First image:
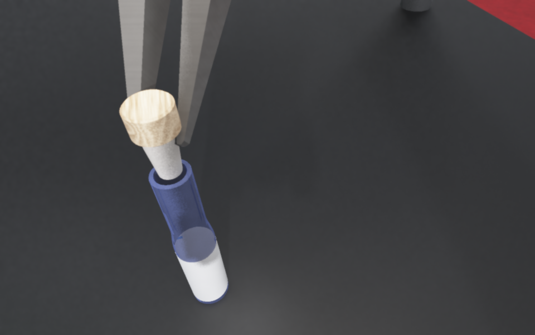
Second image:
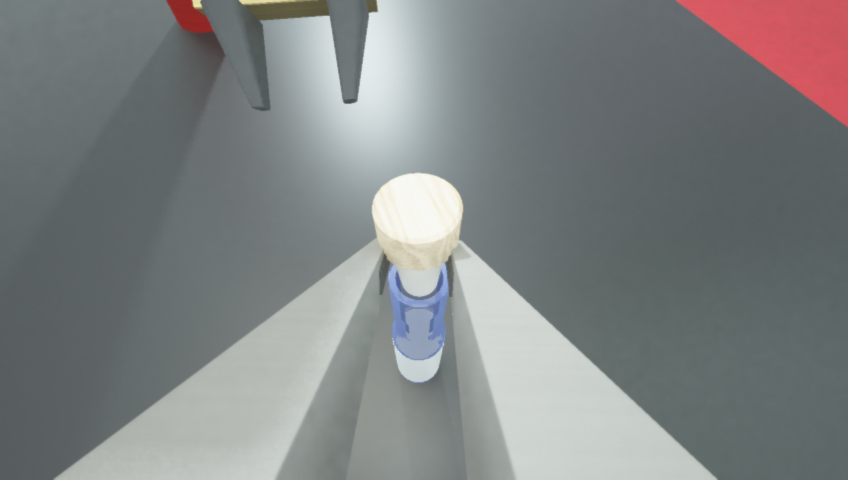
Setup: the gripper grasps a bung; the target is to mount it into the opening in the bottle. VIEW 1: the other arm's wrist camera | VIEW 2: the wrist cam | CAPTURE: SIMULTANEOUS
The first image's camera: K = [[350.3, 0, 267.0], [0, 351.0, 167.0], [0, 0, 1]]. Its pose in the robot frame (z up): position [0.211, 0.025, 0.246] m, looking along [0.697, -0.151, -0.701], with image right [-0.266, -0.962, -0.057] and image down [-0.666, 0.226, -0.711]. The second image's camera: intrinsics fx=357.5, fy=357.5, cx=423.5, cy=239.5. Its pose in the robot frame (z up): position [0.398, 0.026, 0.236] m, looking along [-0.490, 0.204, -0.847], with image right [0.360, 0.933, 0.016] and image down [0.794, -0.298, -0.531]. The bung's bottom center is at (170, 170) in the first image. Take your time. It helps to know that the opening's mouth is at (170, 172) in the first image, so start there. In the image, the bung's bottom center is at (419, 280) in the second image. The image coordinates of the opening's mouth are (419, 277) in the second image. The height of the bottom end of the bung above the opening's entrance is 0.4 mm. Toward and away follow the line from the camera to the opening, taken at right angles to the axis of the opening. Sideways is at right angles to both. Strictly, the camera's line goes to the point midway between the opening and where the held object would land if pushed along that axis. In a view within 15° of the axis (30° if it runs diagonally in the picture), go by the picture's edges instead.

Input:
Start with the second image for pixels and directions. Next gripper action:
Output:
Swing the bung's upper end 2 degrees towards the camera, pivoting on its bottom. Move the bung 1.2 mm away from the camera. Then push it straight in.
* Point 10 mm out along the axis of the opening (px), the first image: (164, 158)
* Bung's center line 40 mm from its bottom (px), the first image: (147, 106)
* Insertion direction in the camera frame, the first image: [0.06, 0.71, 0.70]
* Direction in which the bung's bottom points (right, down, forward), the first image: [0.04, 0.68, 0.73]
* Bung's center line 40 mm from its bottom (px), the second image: (417, 207)
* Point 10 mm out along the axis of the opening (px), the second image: (419, 264)
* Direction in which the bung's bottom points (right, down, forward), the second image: [0.00, 0.56, 0.83]
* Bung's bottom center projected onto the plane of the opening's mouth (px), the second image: (419, 280)
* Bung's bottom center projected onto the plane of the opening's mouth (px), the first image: (170, 171)
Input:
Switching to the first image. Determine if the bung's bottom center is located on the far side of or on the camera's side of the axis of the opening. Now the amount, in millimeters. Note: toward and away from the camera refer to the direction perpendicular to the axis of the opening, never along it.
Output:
Far side, 1.1 mm
